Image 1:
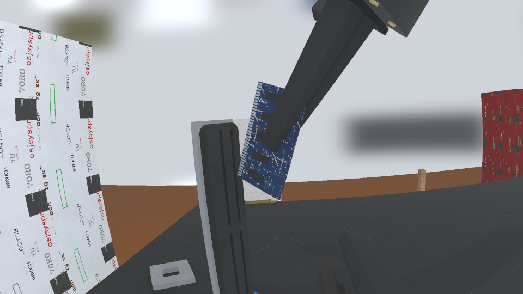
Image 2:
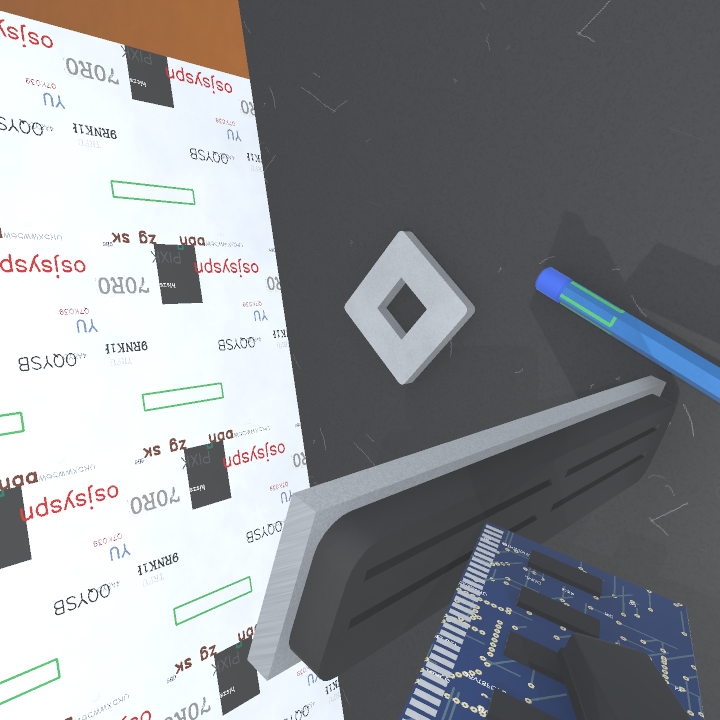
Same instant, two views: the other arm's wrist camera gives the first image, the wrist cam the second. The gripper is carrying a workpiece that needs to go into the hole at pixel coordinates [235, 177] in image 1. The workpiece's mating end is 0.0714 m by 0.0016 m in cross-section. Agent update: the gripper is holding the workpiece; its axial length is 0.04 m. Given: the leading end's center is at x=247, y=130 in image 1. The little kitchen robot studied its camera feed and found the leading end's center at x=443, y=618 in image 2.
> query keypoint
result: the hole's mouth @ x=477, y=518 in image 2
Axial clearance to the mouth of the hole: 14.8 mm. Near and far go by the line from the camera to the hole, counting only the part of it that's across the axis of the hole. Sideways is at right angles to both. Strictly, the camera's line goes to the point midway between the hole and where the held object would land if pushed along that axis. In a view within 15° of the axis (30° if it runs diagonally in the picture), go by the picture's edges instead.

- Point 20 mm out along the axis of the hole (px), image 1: x=255, y=179
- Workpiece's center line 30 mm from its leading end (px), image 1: x=281, y=145
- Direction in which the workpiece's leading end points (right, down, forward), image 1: [-0.75, -0.35, 0.57]
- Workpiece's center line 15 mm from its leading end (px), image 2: x=535, y=662
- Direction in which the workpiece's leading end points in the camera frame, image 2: [-0.90, -0.34, 0.27]
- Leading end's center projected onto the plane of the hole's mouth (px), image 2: x=374, y=563
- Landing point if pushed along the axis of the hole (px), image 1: x=233, y=131
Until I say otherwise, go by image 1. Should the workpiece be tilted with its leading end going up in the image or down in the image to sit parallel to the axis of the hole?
Down
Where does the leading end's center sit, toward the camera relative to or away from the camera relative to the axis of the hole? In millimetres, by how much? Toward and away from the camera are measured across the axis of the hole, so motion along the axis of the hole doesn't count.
Toward, 3.6 mm
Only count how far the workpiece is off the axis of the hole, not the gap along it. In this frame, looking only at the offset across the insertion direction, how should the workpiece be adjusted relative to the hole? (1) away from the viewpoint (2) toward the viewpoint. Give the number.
1
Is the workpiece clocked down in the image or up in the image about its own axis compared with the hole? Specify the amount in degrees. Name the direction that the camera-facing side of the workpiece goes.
Up, 2 deg
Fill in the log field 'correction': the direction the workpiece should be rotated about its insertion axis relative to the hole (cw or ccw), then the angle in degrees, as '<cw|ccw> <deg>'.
ccw 2
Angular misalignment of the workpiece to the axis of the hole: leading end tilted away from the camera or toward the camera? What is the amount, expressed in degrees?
Toward, 5 deg
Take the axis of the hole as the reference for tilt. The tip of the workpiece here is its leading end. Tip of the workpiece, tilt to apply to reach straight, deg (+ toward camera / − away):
-5°
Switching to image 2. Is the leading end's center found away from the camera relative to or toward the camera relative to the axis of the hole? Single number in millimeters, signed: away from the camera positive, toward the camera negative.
-29.4
